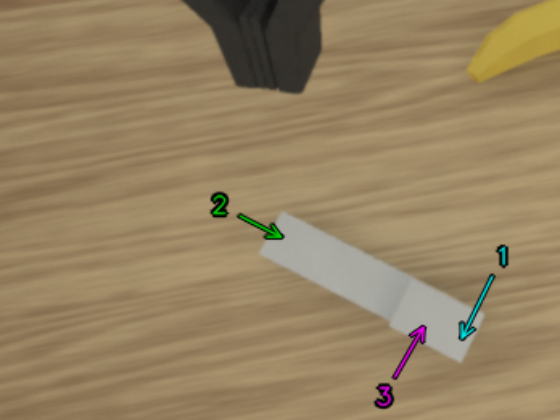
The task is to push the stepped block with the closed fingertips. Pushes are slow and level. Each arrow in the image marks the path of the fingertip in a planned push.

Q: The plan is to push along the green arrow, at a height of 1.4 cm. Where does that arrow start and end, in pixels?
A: From [239, 215] to [280, 236]

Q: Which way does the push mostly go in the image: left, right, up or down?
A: right

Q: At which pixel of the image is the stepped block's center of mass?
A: [390, 293]

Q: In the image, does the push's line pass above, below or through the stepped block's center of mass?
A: Through it

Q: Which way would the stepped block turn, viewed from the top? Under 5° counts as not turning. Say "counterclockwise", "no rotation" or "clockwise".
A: no rotation
